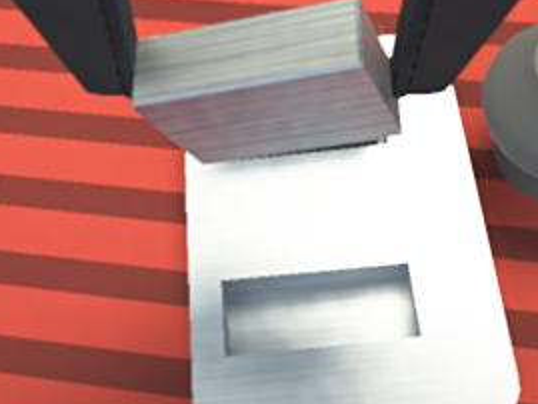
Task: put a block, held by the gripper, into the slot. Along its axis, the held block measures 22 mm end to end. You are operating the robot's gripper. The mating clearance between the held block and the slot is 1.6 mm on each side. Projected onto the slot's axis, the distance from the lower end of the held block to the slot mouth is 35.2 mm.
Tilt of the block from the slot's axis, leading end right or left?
right
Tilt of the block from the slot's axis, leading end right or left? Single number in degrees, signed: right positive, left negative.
16
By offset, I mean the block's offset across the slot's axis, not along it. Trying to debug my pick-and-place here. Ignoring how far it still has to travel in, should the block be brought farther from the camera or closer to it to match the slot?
Closer
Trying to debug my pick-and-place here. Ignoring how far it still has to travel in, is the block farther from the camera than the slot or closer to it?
Farther
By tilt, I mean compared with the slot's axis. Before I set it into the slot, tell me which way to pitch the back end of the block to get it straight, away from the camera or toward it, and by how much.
Away from the camera by 3°
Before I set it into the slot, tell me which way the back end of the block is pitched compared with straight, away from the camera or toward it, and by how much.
Toward the camera by 3°
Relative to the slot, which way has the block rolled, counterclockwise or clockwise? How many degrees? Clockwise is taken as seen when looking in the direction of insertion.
4° clockwise
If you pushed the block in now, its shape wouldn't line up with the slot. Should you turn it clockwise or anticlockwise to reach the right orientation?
Turn it anticlockwise.
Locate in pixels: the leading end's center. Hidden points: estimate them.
(299, 121)
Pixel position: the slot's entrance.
(319, 307)
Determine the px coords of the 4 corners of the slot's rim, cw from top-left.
(221, 280), (409, 261), (422, 337), (224, 356)
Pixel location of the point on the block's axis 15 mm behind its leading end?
(261, 75)
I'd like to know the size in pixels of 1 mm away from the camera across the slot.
6.3
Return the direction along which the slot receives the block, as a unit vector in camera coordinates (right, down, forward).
[0.08, 0.53, 0.84]
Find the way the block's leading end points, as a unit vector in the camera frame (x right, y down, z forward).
[0.34, 0.45, 0.83]
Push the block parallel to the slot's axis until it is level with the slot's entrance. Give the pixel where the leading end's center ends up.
(308, 214)
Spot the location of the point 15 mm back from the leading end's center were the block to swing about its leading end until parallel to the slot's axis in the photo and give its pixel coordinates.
(293, 64)
